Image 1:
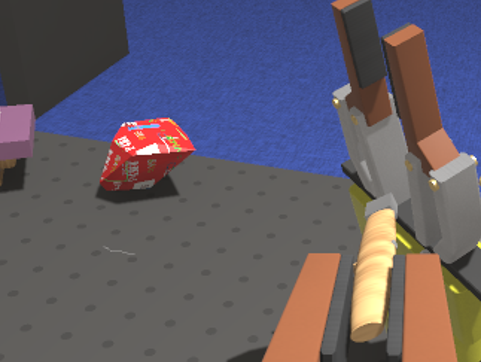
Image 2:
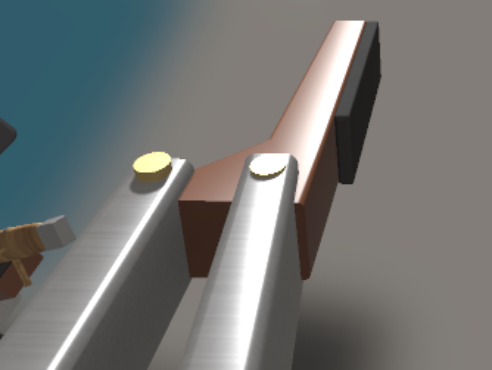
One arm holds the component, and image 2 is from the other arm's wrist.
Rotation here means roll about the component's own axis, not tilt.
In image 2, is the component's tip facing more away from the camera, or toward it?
Toward
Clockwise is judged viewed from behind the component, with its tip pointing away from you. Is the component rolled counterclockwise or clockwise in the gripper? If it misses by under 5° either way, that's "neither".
Counterclockwise
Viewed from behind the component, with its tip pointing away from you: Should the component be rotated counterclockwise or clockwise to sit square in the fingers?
Clockwise
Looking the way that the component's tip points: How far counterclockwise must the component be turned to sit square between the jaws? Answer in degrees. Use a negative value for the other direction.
-25.2
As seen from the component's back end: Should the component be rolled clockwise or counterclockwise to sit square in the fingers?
Clockwise
